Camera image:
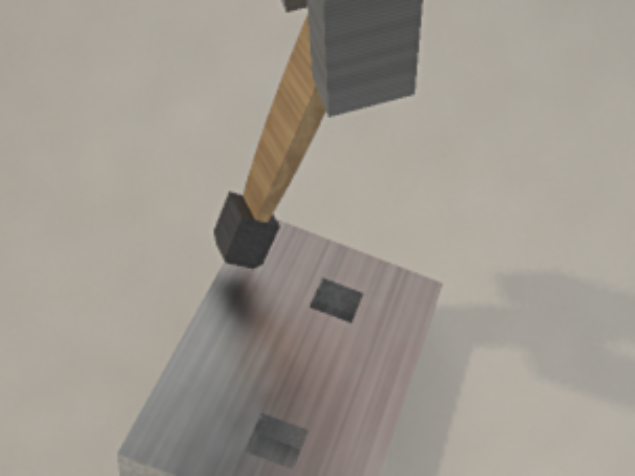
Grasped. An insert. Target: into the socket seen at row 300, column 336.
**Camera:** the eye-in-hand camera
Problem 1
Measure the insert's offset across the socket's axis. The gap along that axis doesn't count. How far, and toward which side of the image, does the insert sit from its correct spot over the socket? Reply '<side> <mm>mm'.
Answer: left 17mm
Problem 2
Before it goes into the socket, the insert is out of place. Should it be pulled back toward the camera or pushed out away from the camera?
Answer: Pulled back
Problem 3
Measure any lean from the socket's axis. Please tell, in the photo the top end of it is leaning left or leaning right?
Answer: right
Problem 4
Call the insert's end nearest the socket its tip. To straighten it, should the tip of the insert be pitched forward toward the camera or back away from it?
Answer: The tip should be pitched back away from the camera.
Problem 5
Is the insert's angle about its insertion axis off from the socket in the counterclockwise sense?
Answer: Yes.
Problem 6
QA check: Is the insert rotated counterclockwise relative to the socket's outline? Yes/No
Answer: Yes
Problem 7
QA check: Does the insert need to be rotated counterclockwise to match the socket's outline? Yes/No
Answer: No
